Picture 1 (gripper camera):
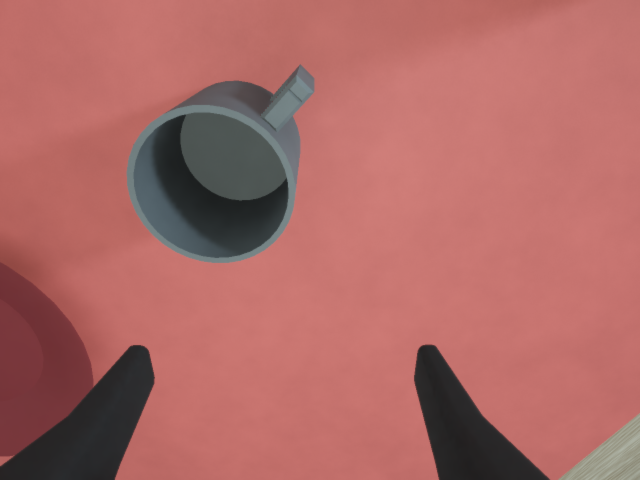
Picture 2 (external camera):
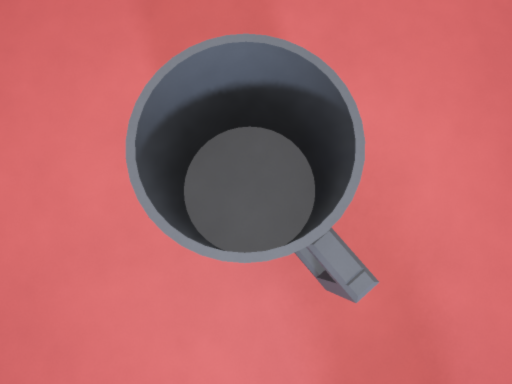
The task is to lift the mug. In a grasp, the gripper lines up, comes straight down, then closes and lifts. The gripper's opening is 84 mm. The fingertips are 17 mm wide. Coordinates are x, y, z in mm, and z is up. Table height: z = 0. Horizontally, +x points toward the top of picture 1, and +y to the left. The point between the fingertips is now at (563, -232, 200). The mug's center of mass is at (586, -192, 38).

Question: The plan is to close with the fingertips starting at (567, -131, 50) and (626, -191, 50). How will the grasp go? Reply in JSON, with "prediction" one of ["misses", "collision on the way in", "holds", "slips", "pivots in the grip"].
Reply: {"prediction": "collision on the way in"}
